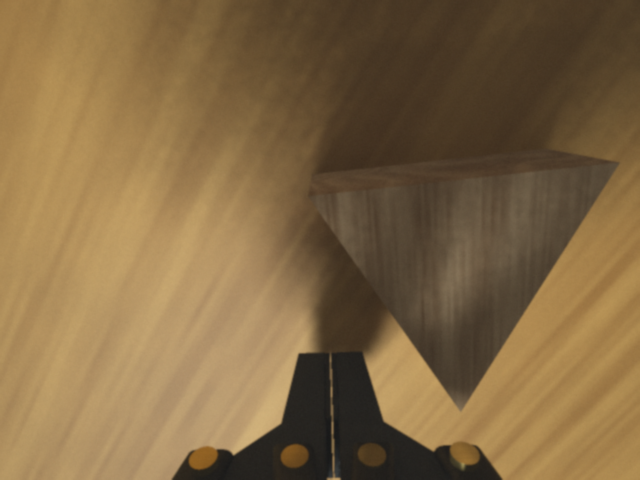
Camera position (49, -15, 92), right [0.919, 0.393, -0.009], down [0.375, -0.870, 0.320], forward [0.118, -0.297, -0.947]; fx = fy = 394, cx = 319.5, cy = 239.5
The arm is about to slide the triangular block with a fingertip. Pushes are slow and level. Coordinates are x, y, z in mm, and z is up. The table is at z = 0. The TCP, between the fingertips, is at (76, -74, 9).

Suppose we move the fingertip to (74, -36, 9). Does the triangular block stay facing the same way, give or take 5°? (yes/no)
no

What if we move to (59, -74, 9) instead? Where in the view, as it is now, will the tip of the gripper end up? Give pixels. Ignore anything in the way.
(265, 355)

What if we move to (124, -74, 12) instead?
(499, 445)
